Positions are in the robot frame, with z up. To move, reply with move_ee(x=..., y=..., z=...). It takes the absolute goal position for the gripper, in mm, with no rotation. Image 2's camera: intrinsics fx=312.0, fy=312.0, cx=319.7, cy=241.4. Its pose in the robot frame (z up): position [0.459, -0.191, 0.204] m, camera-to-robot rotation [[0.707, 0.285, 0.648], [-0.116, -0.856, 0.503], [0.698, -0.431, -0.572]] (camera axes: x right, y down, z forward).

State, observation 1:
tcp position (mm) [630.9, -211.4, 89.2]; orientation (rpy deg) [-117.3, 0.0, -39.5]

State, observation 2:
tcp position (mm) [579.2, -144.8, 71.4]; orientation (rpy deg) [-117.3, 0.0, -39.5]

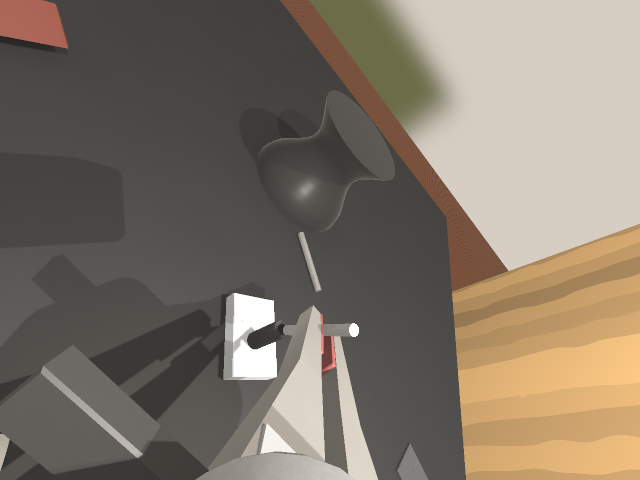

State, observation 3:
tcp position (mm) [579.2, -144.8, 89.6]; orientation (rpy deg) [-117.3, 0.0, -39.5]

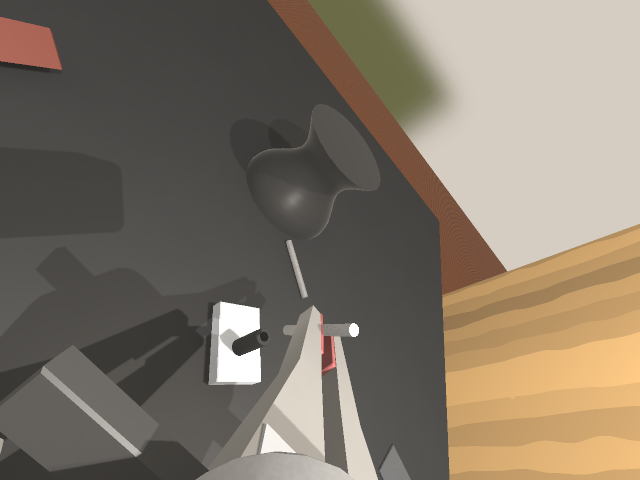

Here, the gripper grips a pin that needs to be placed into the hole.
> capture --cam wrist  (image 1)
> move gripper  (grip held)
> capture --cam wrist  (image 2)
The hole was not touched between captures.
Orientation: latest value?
[-117.3, 0.0, -39.5]
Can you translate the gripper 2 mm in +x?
move_ee(x=581.2, y=-144.8, z=89.6)
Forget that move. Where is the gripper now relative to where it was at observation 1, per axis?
[-51.7, 66.6, 0.4]
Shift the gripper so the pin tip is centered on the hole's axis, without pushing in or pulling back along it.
move_ee(x=577.4, y=-143.5, z=89.6)
